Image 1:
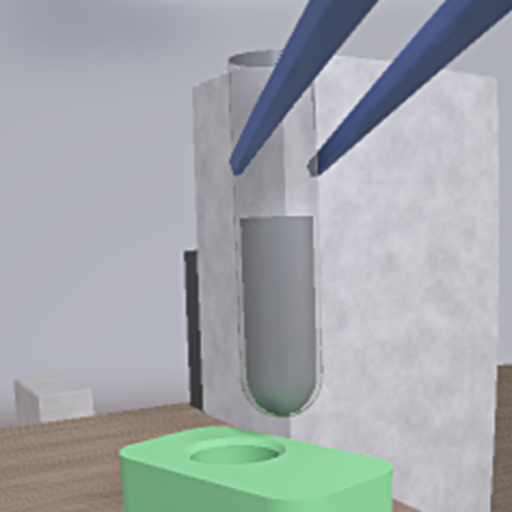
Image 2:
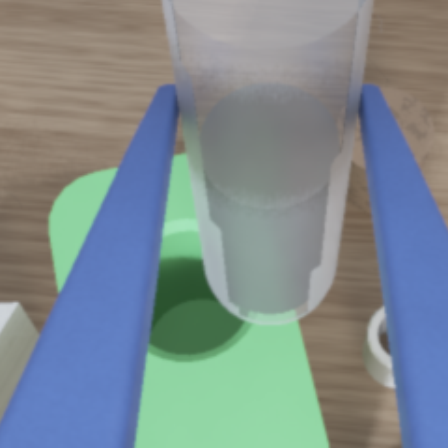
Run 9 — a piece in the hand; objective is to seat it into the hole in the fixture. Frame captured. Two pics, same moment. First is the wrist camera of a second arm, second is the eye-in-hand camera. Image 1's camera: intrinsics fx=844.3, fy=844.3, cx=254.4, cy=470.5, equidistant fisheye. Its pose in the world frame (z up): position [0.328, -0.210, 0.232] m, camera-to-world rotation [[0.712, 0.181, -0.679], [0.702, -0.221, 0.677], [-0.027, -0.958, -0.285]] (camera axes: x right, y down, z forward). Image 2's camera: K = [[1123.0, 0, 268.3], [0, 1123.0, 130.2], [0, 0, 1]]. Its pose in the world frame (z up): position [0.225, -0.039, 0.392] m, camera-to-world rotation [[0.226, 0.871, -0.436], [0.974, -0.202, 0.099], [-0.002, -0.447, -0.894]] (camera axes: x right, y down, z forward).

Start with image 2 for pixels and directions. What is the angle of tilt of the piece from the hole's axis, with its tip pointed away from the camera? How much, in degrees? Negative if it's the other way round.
-1
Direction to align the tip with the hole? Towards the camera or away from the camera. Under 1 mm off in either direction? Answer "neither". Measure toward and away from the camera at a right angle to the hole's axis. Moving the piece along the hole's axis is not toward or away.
Away
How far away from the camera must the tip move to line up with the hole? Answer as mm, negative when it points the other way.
3.0
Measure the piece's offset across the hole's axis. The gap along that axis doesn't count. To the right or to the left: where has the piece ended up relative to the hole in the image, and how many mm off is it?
To the right, 17.2 mm
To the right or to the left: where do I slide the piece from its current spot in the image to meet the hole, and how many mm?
To the left, 17.2 mm
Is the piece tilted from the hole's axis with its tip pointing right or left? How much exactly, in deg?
0°
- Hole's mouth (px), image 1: (234, 450)
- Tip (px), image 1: (282, 416)
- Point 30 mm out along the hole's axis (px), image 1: (230, 353)
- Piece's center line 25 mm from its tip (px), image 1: (280, 337)
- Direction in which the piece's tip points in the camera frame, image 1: [0.04, 0.96, 0.28]
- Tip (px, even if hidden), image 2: (270, 279)
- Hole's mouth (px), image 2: (187, 288)
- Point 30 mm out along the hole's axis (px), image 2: (177, 236)
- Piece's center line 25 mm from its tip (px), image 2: (270, 233)
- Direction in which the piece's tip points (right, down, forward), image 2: [0.00, 0.46, 0.89]
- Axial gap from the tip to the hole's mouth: 8.2 mm
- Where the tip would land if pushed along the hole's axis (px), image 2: (270, 292)
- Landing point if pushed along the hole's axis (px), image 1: (283, 441)
